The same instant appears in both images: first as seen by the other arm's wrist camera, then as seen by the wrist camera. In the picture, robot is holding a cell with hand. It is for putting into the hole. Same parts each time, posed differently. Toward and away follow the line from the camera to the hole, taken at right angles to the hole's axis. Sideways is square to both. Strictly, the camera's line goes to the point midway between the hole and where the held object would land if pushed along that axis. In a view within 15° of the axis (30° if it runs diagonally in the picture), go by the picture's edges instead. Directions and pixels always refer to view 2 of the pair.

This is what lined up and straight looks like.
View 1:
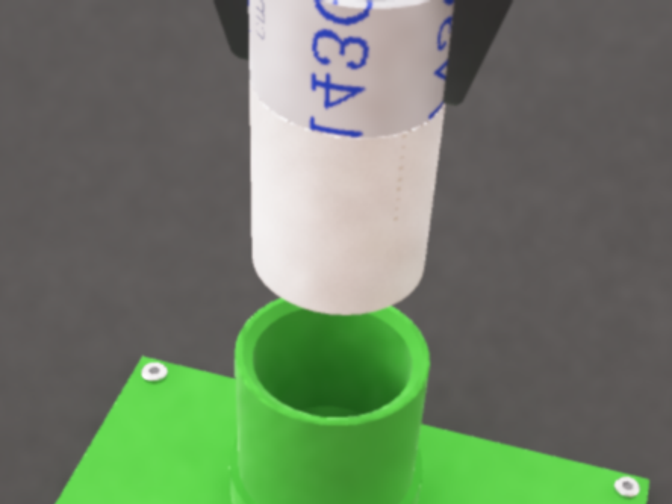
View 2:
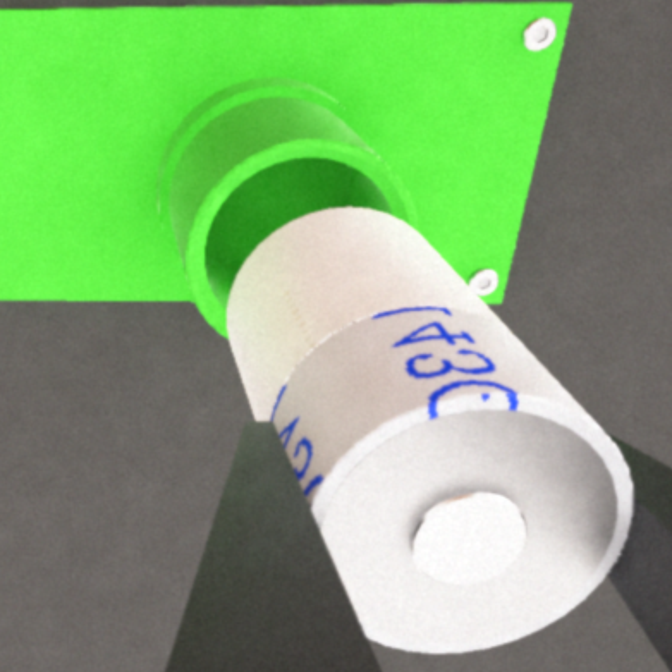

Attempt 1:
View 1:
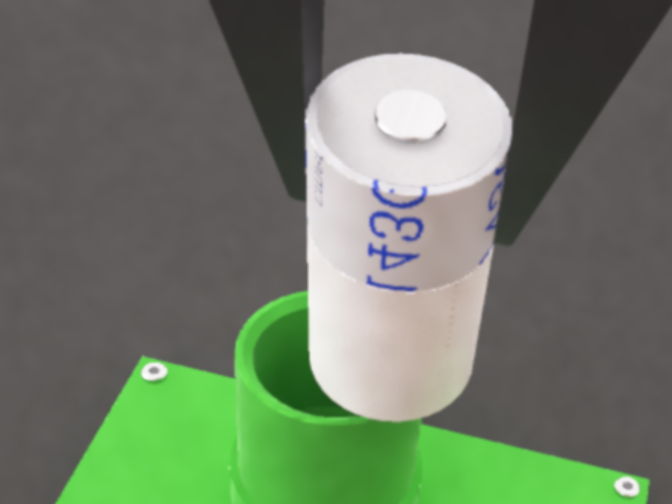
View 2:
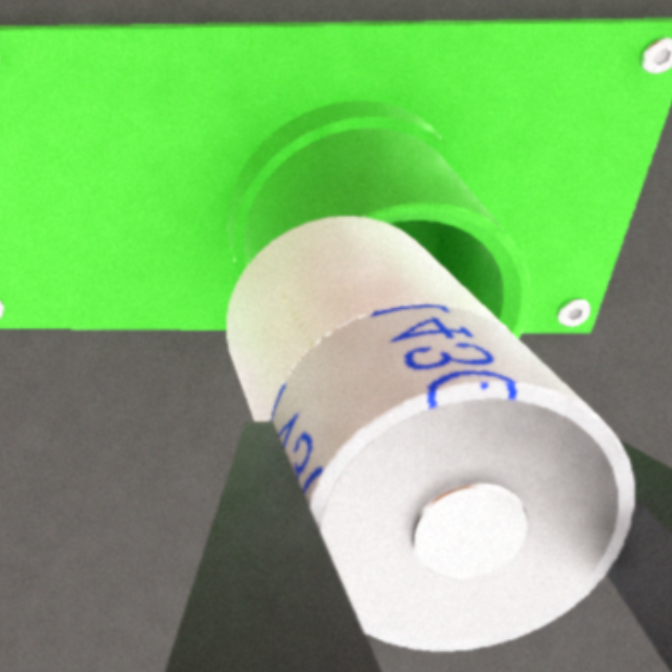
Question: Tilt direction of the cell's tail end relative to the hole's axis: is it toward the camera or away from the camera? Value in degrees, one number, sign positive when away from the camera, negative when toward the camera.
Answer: -7
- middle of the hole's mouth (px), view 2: (399, 320)
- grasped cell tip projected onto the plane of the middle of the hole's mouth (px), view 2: (322, 297)

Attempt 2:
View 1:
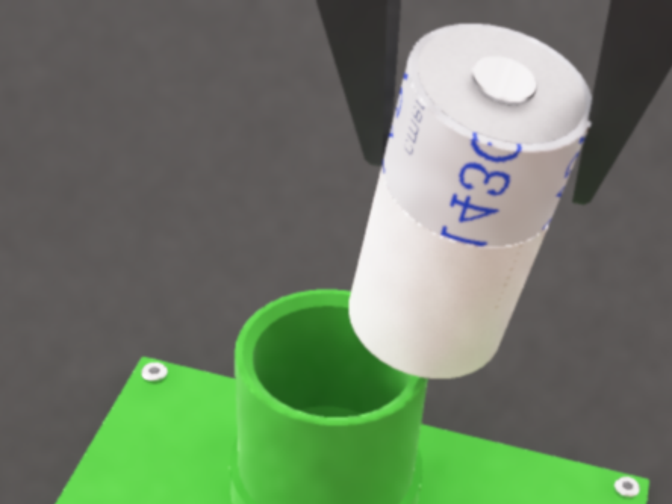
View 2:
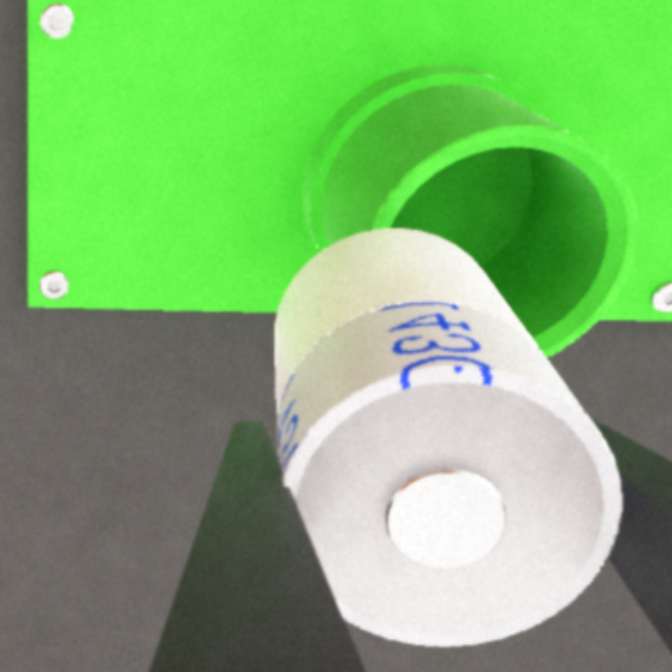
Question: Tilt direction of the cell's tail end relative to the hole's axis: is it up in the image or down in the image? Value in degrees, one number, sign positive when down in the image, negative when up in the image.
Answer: -4
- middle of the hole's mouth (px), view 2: (496, 258)
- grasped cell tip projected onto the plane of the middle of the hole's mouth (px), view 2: (374, 316)

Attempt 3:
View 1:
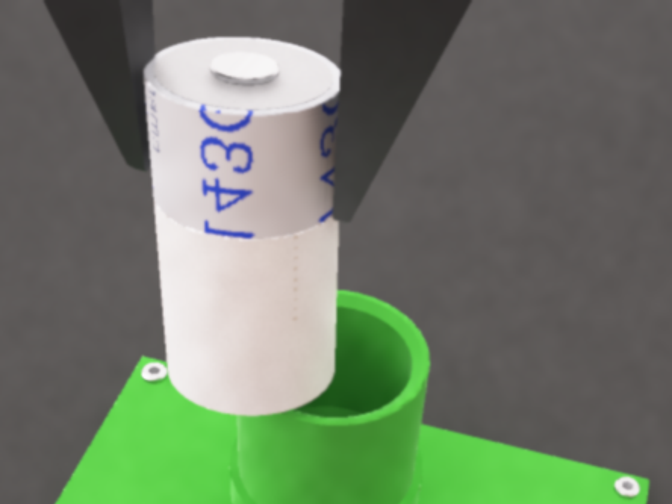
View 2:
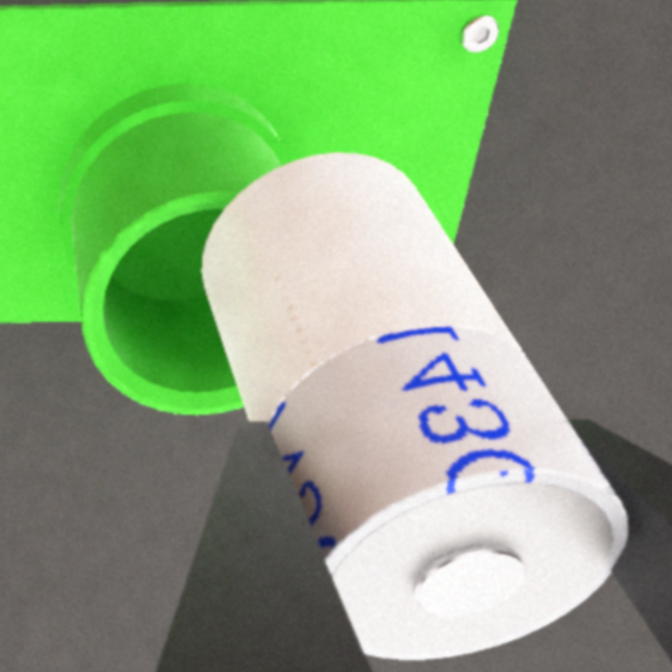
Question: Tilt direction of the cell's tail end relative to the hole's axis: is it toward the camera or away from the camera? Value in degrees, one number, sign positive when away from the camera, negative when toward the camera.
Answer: 9
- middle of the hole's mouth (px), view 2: (209, 312)
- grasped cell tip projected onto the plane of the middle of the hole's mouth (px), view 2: (307, 242)

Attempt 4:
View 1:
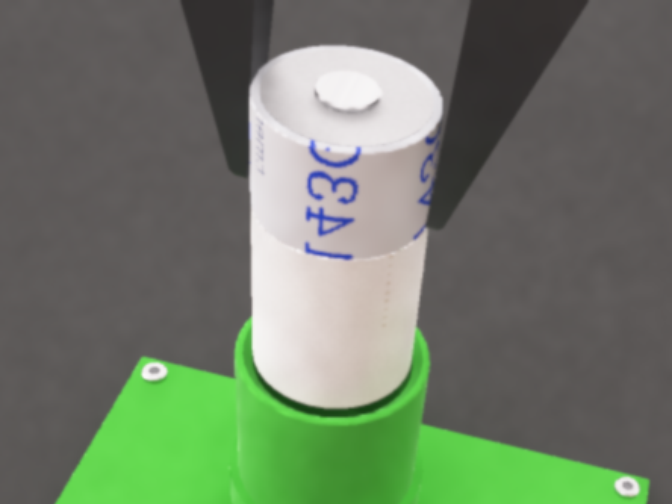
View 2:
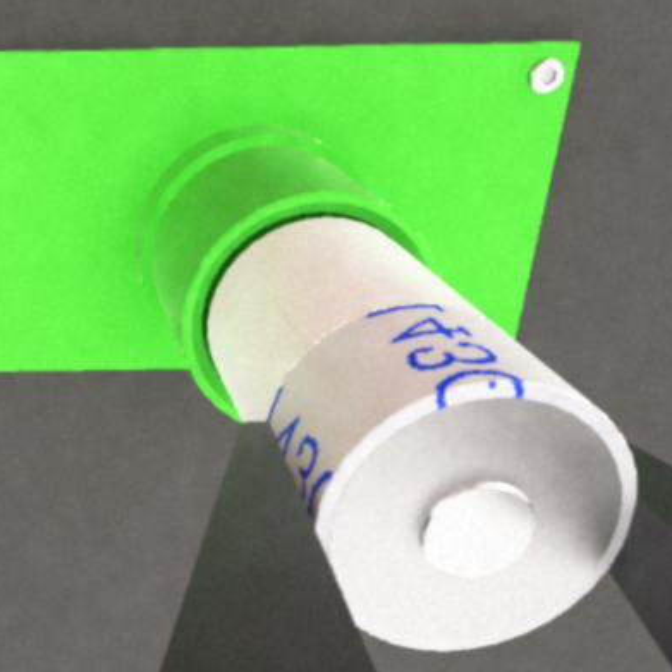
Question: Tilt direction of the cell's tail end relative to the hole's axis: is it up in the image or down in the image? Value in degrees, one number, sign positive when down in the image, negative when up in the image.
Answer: 0
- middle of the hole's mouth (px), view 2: (311, 320)
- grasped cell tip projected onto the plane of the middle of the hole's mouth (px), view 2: (311, 319)

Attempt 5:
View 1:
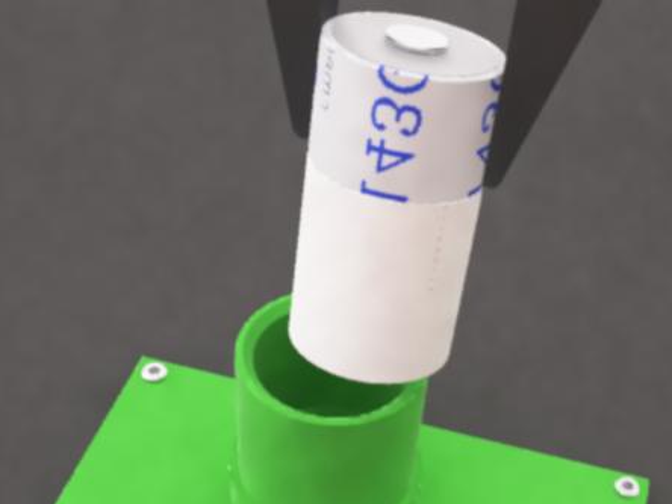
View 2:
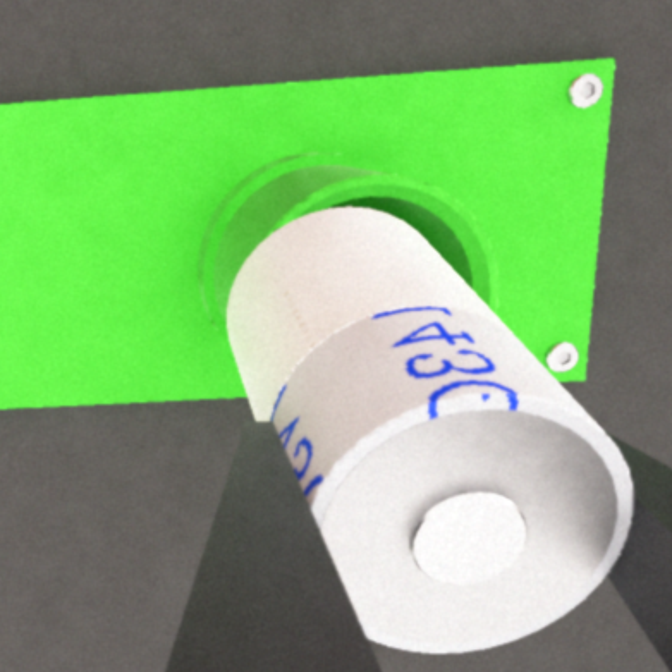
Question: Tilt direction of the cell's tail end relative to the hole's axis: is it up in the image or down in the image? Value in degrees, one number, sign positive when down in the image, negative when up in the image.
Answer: 12
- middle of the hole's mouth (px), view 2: (370, 302)
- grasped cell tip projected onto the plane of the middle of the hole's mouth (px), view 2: (322, 301)
